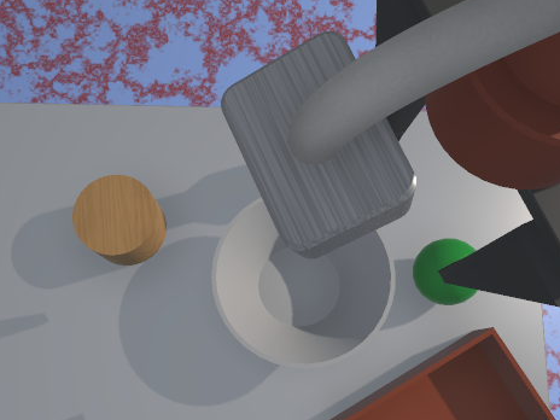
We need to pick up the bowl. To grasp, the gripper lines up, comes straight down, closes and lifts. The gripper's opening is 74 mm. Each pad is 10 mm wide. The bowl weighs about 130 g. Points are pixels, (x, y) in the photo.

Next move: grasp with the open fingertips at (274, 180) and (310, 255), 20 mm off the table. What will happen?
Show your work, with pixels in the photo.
Way in: clear.
The fingers overlap it by 32 mm from their tips.
Width at the pads: 28 mm
Once gripped, the pads press on it about 20° from head-on.
Weight: about 130 g
Center of mass: (300, 281), 60 mm horizontally from the middle of where it's gripped
That's more twist than the pads can resist.
Answer: It swings in the fingers, since they grip too far from its center of mass.
